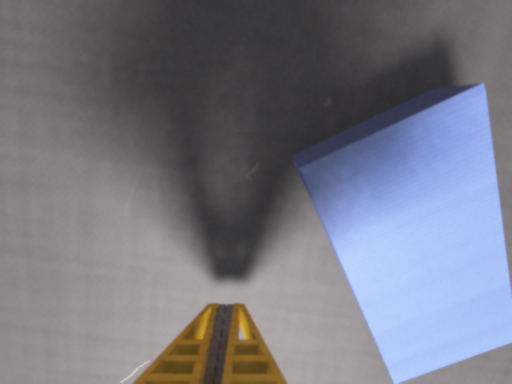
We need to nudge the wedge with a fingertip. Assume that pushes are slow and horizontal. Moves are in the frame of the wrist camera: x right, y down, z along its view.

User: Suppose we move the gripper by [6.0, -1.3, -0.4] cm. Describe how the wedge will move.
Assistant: It slides, and turns counterclockwise by about 30° (seen from above).

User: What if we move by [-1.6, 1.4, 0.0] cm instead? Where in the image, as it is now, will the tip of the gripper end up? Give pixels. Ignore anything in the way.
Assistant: [175, 355]

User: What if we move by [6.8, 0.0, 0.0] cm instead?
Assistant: [436, 311]
